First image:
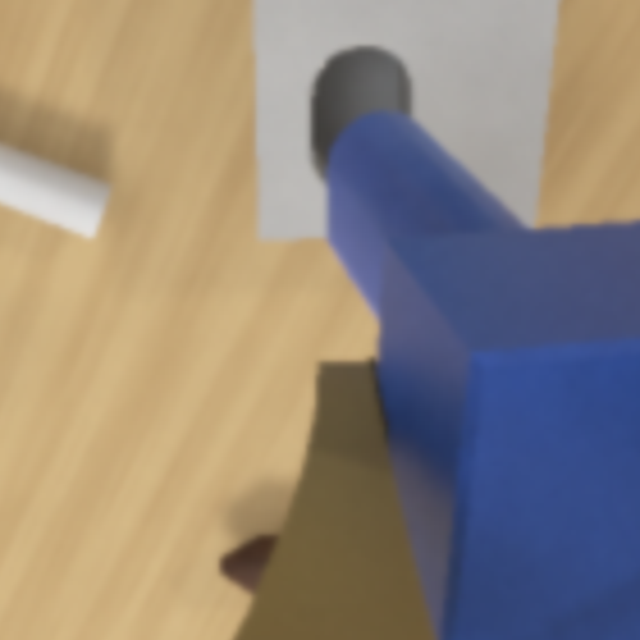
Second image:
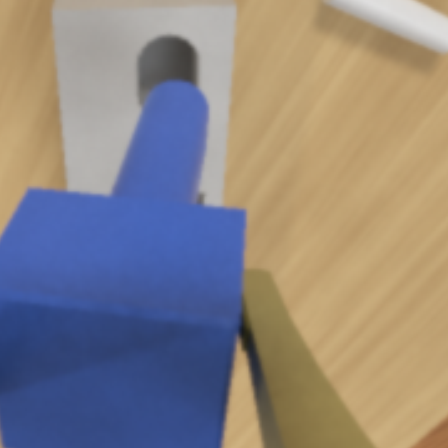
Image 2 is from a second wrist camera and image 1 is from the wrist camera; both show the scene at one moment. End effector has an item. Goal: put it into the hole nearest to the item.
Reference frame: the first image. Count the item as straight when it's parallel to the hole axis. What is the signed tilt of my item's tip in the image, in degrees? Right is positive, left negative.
-10°
